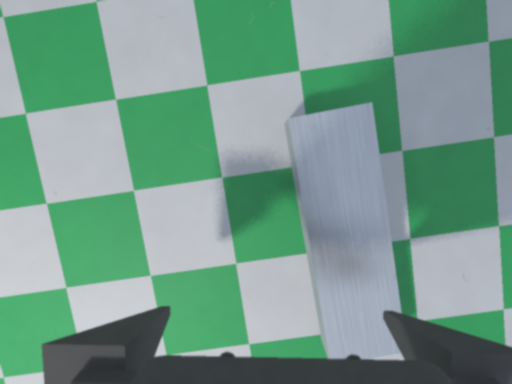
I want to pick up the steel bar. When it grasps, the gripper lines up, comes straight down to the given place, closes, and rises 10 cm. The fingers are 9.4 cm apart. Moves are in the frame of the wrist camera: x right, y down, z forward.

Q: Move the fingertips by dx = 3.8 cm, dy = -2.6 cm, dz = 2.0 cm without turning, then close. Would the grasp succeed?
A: Yes

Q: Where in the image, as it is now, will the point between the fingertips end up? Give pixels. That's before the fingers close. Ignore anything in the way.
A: [348, 245]
